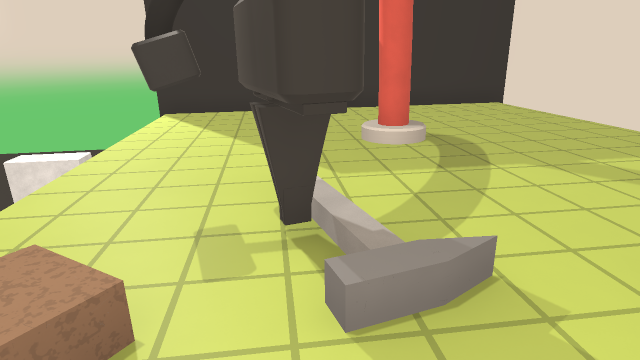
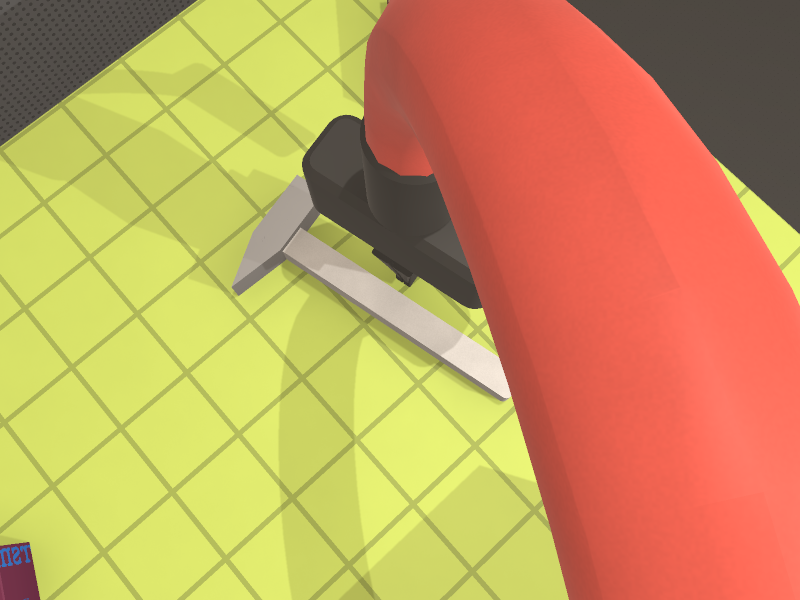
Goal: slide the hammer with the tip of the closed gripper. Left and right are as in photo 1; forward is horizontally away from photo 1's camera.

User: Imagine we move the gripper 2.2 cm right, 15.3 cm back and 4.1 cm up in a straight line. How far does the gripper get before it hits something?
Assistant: All the way
